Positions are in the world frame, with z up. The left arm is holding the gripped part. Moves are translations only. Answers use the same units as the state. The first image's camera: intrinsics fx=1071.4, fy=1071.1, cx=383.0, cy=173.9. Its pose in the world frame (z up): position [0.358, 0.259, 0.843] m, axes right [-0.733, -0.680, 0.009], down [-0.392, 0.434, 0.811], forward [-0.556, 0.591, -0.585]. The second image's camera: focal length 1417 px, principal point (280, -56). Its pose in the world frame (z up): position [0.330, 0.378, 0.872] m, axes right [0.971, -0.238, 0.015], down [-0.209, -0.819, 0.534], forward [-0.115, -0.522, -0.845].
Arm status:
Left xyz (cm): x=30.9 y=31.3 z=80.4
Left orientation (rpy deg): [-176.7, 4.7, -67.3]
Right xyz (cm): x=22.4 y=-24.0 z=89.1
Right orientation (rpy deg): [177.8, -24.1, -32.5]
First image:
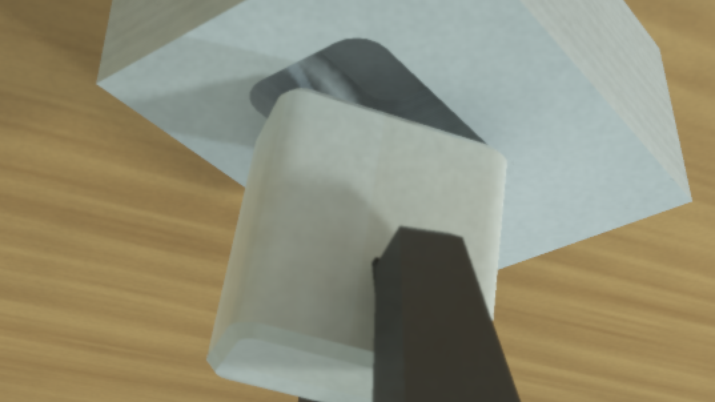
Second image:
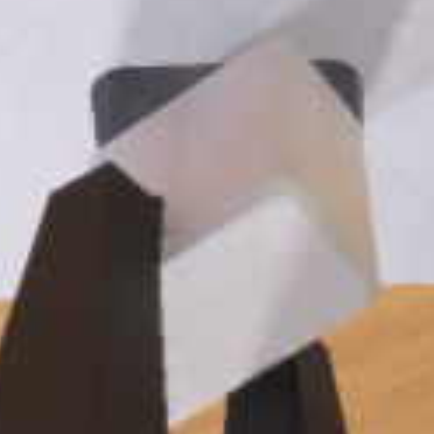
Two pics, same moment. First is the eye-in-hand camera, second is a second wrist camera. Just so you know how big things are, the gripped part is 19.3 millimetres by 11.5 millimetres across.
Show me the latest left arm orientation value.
[-176.7, 4.7, -67.3]
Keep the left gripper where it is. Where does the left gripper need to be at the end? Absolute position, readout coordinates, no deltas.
x=30.9 y=31.3 z=80.4
